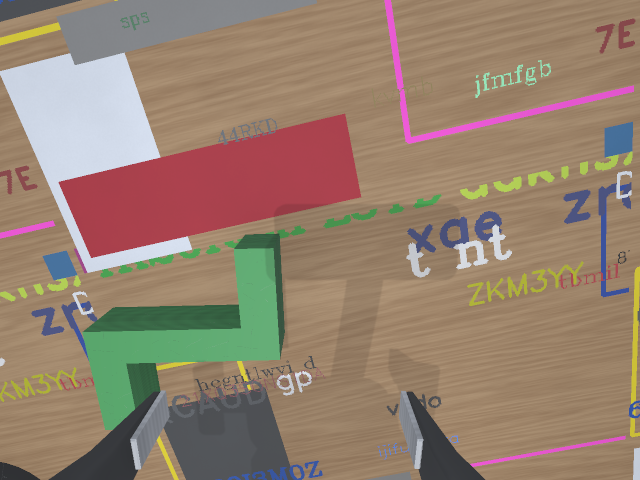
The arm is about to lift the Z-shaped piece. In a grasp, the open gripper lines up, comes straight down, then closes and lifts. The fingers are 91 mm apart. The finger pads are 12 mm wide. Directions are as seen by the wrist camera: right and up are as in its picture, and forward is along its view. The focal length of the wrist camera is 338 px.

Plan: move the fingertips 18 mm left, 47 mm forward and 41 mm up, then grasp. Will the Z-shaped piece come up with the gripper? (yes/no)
yes
